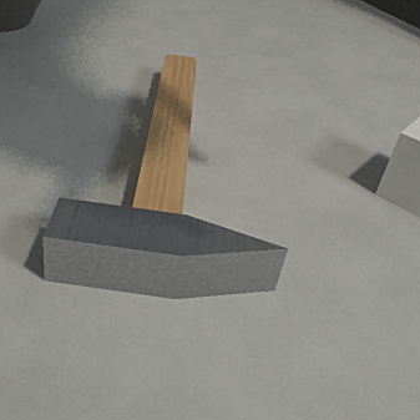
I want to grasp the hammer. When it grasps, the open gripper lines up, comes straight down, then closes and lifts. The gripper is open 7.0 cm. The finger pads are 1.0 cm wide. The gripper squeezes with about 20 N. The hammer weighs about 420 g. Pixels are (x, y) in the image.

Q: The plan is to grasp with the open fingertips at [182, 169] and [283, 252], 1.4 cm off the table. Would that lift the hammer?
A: No
